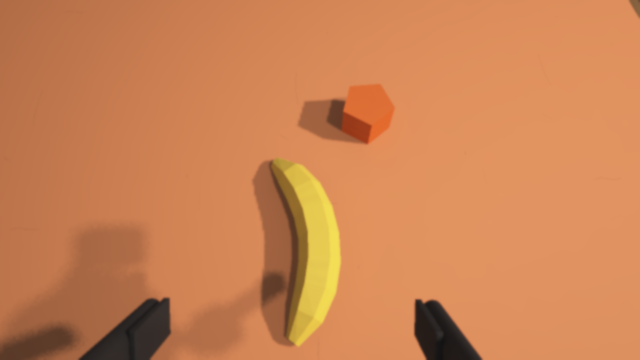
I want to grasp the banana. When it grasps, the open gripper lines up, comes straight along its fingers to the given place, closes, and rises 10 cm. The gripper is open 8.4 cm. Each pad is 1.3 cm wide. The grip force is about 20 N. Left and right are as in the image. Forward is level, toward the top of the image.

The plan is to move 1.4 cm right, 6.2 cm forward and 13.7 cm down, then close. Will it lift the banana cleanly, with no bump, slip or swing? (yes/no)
yes
